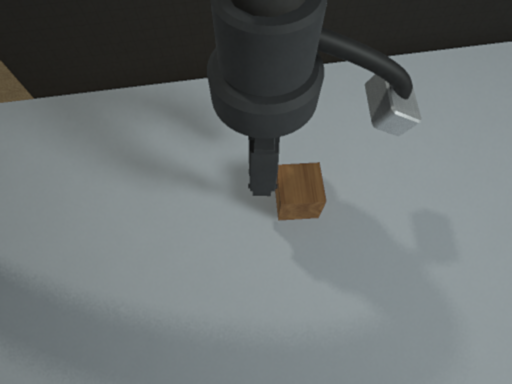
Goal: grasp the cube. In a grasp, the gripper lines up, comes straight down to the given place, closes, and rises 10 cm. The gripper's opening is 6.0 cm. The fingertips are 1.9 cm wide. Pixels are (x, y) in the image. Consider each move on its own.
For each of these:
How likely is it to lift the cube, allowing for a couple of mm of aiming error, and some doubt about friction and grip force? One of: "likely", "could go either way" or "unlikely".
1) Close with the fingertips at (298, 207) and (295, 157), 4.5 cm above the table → could go either way
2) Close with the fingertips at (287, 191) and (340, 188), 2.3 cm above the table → unlikely
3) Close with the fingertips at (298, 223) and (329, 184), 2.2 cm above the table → unlikely
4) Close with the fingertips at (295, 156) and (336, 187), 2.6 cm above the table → unlikely
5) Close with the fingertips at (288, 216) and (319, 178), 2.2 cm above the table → unlikely
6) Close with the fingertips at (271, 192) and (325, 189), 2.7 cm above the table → likely
